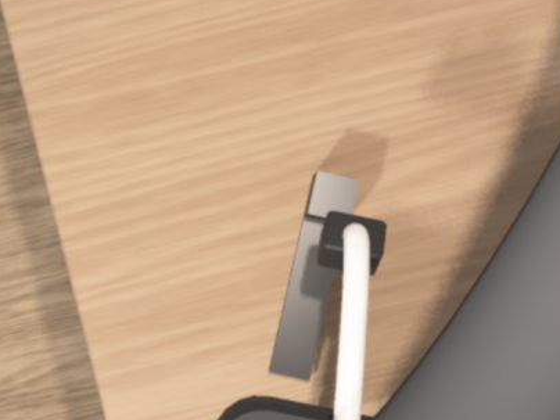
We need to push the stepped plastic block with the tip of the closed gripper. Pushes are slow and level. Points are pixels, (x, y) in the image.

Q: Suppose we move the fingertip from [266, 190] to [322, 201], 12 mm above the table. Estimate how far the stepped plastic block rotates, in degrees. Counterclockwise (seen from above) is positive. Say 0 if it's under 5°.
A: -17
